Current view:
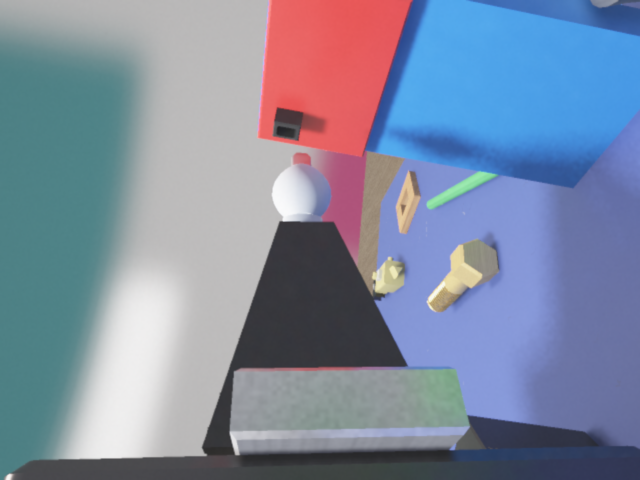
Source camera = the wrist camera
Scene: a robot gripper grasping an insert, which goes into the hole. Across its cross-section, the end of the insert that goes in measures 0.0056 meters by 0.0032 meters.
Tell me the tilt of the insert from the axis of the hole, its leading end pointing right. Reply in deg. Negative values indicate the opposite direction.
-7

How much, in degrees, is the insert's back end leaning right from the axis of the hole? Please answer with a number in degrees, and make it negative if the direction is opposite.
7

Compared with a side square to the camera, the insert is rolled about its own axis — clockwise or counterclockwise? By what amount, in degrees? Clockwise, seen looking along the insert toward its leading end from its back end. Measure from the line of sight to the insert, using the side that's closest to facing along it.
clockwise, 3°

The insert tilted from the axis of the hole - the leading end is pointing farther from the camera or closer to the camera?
farther

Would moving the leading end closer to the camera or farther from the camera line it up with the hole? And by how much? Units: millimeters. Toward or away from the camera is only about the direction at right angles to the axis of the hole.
farther, 2 mm

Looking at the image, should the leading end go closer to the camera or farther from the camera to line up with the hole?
farther

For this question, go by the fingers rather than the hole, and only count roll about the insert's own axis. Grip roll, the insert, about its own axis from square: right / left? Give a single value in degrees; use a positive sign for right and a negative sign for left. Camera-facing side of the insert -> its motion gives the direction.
0

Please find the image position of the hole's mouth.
(286,132)

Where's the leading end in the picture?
(300,155)

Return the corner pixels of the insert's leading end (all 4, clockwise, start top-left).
(295,152), (307,152), (306,158), (294,157)

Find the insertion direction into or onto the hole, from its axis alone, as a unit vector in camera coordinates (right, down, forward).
[0.08, -0.77, 0.63]

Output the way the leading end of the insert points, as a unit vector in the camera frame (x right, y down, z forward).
[-0.04, -0.77, 0.64]

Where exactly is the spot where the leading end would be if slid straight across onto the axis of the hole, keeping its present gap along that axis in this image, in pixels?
(281,157)

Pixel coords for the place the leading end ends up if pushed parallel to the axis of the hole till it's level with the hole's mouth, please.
(304,129)

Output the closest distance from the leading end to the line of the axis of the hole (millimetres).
6 mm
